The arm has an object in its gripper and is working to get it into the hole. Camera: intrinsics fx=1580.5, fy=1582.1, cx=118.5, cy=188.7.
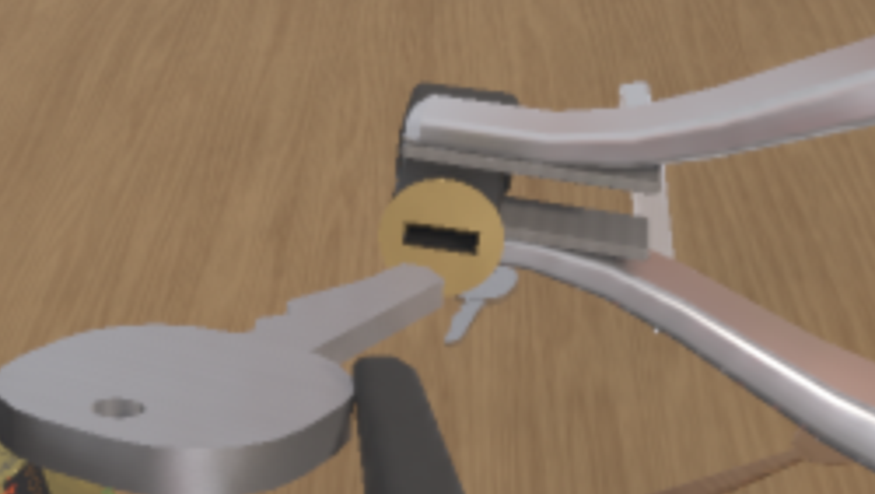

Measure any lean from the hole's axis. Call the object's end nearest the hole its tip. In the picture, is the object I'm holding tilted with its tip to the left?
No

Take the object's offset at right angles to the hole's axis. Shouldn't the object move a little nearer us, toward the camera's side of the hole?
No

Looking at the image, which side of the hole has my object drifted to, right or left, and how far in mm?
Left, 1.8 mm

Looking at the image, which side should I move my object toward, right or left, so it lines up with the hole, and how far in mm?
Right, 1.8 mm

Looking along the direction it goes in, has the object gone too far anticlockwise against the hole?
Yes

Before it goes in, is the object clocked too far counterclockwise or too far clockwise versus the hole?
counterclockwise

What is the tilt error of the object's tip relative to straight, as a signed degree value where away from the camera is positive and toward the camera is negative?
+2°

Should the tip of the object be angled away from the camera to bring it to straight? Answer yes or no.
no

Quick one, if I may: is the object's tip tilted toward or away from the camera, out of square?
Away
